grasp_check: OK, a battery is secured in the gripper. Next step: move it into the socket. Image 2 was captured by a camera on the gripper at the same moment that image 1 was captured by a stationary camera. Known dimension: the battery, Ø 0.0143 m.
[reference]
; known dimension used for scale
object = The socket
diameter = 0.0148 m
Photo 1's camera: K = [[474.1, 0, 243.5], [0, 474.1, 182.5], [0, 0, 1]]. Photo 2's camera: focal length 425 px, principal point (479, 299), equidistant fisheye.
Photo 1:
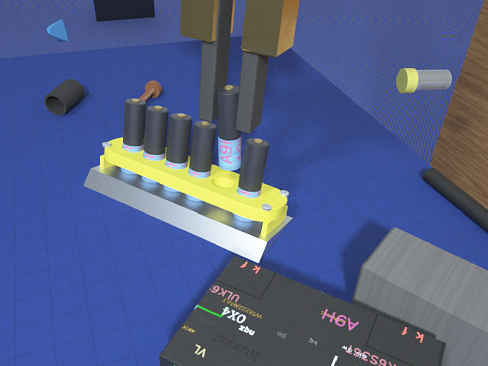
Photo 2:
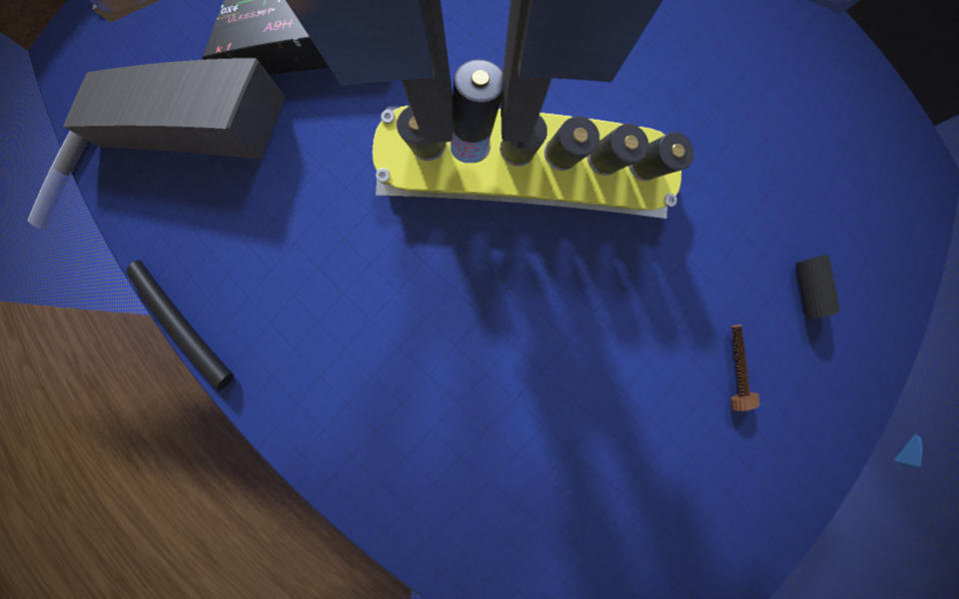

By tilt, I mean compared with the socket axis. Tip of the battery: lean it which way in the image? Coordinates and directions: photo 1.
Left
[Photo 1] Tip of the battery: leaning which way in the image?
Right
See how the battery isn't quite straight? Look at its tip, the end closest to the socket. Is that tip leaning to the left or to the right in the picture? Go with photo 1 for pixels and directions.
Right
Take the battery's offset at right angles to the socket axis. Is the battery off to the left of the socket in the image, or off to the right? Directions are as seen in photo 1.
It's off to the right.
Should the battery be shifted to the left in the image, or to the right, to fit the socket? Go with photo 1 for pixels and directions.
It should be shifted to the left.
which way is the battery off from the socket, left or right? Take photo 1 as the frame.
right
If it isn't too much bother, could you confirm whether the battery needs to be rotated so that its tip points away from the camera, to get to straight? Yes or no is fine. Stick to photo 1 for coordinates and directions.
No
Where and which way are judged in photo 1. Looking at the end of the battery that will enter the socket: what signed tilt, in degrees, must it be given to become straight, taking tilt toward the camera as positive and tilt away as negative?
8°
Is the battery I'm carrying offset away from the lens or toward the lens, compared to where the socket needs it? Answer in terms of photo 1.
It's offset away from the lens.
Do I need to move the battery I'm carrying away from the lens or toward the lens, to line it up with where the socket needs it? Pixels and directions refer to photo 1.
I need to move it toward the lens.
